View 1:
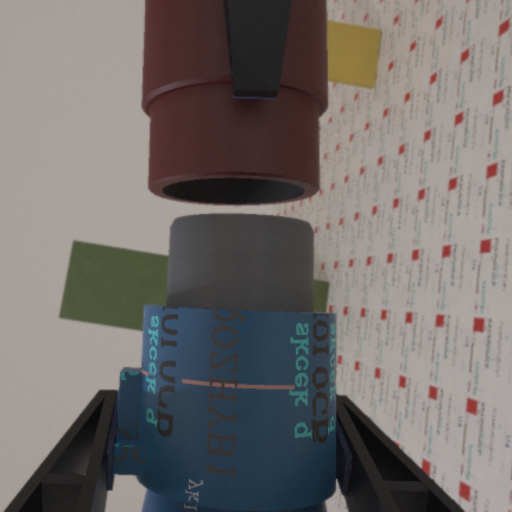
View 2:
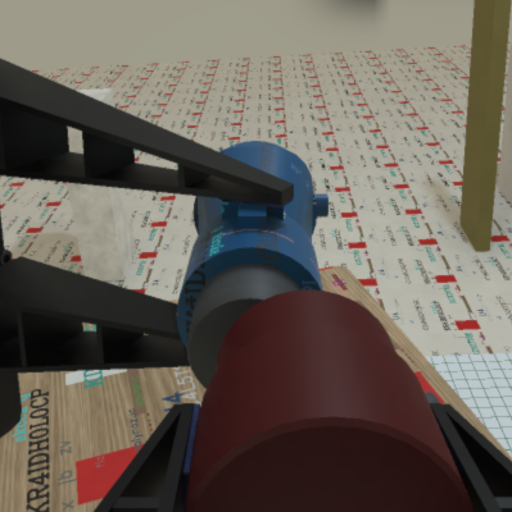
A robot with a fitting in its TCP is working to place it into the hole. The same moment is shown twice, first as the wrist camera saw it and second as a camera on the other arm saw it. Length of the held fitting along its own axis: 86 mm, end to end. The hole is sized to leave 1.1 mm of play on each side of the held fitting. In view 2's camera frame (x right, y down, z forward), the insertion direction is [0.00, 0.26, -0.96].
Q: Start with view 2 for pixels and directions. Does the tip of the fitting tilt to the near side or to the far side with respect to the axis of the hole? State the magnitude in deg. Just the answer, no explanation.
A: far side, 1 degree
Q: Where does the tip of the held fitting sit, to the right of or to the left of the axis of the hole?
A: left
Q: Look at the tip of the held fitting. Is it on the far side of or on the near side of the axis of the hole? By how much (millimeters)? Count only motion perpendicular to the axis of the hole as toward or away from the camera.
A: far side, 0.1 mm
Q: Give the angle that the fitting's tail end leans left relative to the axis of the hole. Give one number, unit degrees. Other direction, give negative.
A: 0
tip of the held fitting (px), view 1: (241, 223)
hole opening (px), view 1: (232, 192)
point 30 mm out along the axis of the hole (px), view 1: (231, 382)
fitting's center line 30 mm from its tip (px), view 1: (235, 435)
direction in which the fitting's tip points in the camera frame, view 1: [0.04, -0.99, 0.15]
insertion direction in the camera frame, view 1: [0.02, -0.99, 0.16]
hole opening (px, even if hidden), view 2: (306, 371)
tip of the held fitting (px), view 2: (250, 353)
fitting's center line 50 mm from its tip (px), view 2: (254, 241)
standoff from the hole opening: 6.2 mm
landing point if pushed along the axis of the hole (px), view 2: (249, 374)
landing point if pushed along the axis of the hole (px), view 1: (241, 182)
